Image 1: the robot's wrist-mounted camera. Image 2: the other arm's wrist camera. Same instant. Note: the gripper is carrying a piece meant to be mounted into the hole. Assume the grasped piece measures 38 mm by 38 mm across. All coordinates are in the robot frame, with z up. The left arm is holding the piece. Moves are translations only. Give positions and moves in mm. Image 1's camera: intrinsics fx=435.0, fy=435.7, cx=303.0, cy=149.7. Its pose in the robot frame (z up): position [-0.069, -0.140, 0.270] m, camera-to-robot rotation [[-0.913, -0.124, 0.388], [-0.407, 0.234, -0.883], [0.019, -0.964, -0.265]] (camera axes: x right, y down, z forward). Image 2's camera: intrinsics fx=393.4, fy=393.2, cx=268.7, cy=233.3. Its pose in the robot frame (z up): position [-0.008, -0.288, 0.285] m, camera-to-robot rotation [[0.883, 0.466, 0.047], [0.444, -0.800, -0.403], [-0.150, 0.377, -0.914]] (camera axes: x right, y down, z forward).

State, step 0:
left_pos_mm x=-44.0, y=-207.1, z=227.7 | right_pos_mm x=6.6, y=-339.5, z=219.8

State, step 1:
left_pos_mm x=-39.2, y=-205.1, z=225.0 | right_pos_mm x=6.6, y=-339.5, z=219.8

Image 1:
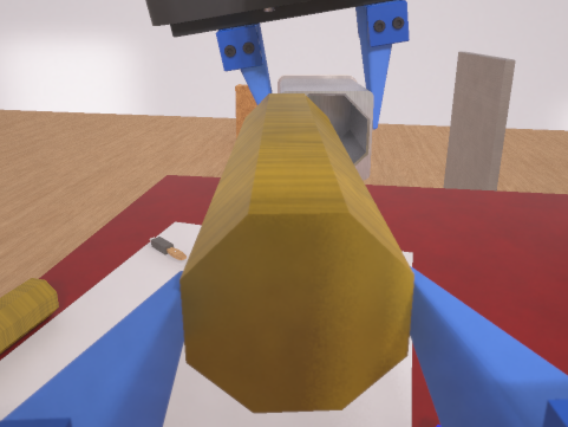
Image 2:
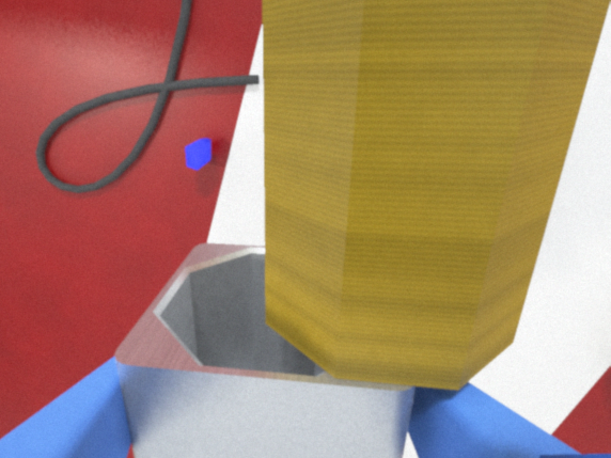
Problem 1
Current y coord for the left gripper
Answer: -205.1

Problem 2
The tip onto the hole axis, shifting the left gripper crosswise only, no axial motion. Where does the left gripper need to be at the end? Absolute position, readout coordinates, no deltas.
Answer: x=-55.7, y=-213.5, z=223.7
